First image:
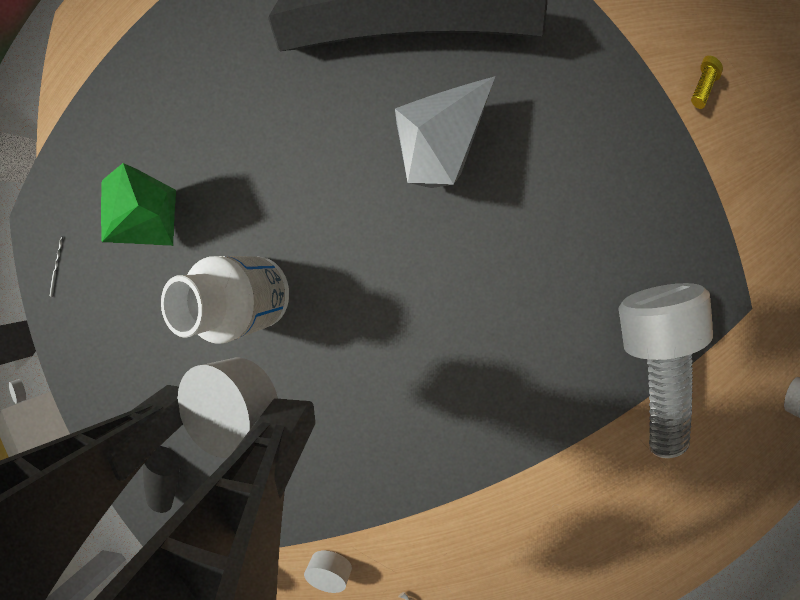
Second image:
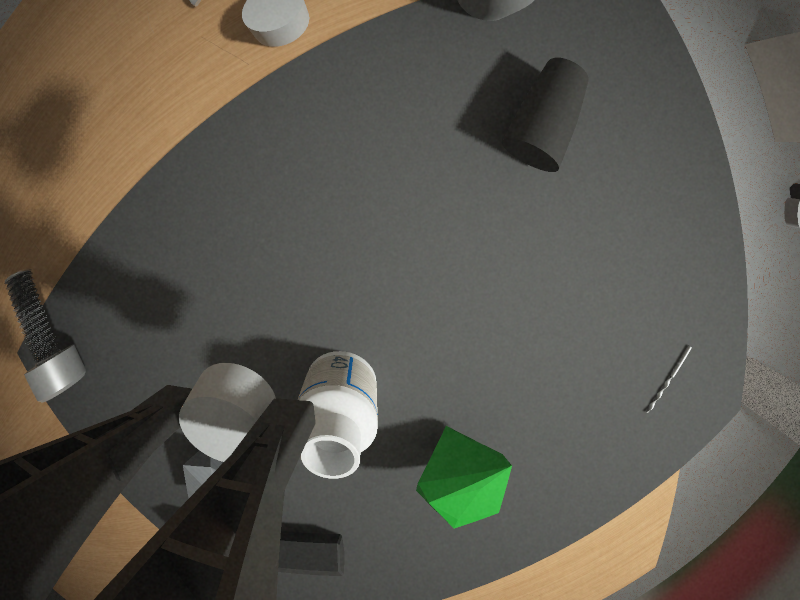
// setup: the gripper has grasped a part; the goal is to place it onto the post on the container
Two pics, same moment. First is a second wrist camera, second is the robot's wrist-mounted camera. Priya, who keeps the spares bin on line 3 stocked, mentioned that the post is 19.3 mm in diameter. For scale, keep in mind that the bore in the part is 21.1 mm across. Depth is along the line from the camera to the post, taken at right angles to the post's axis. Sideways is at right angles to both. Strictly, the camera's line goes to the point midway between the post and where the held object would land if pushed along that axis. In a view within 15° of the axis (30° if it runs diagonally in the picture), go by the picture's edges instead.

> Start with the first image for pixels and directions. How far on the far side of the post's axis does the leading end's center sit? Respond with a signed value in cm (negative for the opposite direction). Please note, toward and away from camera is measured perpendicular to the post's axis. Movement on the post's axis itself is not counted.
-1.38
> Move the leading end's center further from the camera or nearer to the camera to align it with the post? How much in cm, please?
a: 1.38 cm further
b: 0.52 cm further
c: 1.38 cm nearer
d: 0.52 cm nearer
a
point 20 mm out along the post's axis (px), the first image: (132, 316)
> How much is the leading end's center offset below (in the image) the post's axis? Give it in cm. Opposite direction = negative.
3.21
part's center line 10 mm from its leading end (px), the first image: (221, 408)
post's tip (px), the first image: (180, 306)
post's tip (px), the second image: (329, 458)
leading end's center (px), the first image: (243, 399)
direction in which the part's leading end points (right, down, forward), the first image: [0.16, 0.02, 0.99]
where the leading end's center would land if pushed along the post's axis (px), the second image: (240, 391)
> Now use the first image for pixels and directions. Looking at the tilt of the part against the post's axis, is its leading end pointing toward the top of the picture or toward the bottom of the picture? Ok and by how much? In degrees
down, 8 degrees
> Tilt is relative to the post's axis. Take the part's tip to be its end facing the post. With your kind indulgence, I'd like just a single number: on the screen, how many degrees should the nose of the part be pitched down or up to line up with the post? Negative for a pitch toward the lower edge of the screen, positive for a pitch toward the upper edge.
+8°
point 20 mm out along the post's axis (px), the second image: (323, 506)
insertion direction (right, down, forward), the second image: [-0.07, -0.28, 0.96]
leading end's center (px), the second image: (236, 397)
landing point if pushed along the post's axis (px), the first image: (249, 395)
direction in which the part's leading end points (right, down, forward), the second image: [-0.11, -0.40, 0.91]
